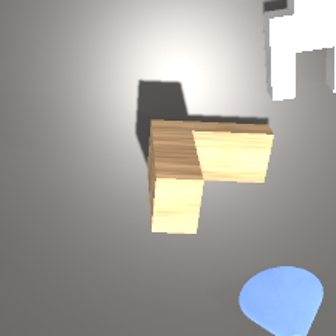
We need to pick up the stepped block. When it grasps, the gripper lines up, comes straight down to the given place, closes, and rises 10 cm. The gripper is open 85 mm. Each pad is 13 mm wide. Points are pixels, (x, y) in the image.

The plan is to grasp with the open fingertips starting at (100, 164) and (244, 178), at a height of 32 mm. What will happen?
It's held firmly, and lifts cleanly.
